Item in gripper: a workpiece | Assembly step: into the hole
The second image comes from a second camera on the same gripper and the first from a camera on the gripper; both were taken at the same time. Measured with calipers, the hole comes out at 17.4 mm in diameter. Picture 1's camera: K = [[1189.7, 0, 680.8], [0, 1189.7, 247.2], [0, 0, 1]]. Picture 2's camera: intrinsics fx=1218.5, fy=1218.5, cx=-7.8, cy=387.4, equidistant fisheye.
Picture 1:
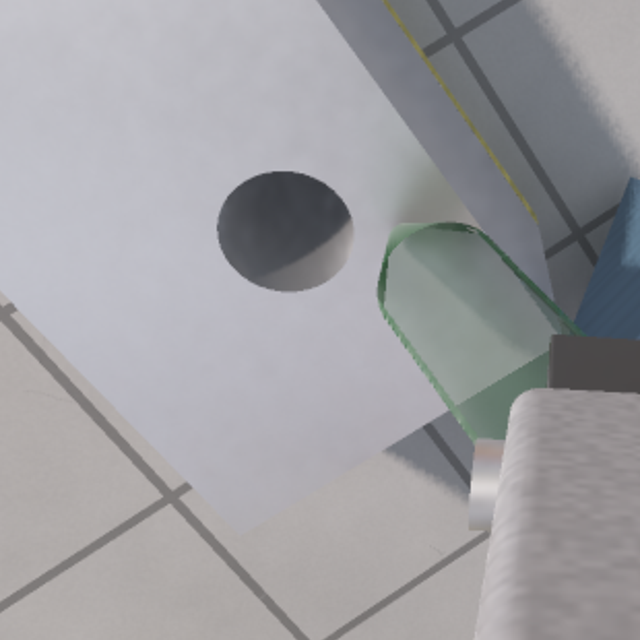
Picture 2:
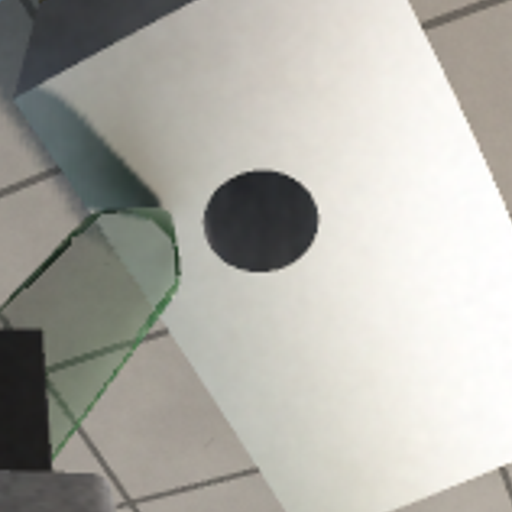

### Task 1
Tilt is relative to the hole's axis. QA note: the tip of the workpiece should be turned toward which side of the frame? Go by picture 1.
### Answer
Right
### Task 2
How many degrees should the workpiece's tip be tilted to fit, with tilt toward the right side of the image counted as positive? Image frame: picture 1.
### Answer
20°
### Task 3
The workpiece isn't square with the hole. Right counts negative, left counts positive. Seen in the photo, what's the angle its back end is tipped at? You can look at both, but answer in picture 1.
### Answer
-20°
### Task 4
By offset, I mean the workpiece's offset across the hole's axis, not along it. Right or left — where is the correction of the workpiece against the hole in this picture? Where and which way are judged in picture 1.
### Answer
Left
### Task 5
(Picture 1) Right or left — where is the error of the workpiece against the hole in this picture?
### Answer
Right
